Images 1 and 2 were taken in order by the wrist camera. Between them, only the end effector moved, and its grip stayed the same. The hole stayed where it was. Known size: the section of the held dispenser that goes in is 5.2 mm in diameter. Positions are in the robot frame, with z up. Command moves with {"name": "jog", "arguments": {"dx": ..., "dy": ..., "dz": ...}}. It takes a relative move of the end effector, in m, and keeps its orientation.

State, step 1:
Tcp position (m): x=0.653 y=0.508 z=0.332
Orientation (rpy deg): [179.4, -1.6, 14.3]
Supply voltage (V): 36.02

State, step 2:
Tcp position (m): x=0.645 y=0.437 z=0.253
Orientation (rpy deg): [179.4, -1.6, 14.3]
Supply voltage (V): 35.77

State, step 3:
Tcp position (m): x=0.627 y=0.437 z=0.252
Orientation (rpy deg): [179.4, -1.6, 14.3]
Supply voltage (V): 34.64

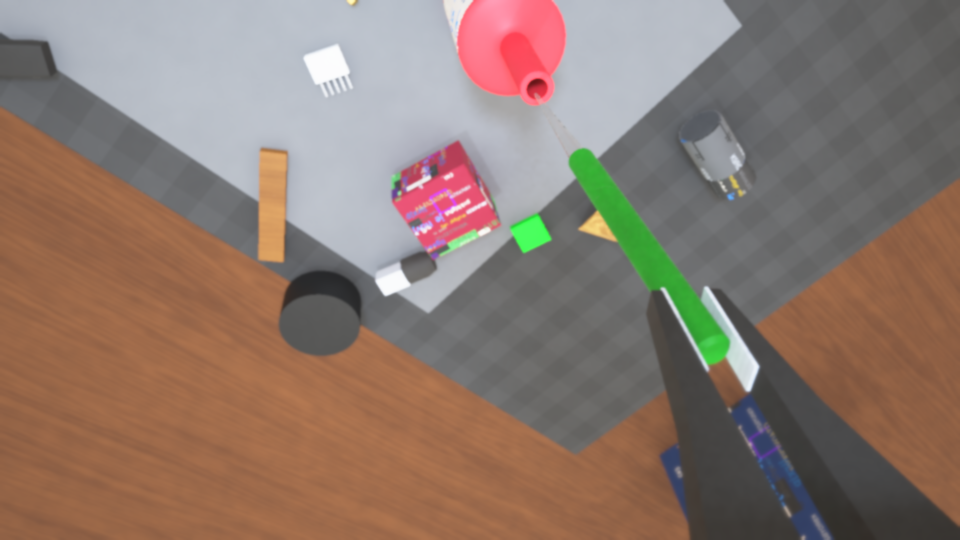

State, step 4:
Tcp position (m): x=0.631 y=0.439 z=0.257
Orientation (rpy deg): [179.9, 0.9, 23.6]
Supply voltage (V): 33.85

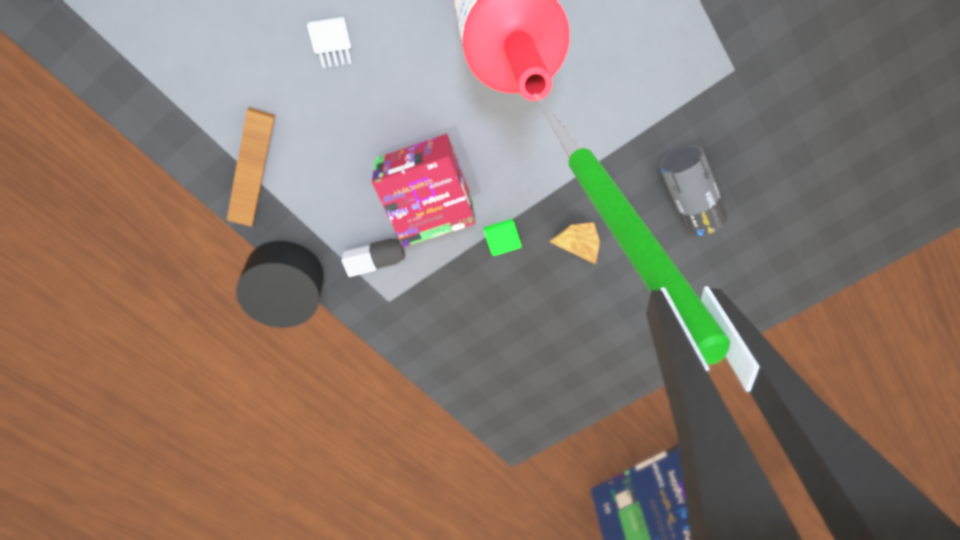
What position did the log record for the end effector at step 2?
x=0.645 y=0.437 z=0.253

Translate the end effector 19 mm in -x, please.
{"name": "jog", "arguments": {"dx": -0.019, "dy": 0.000, "dz": 0.000}}
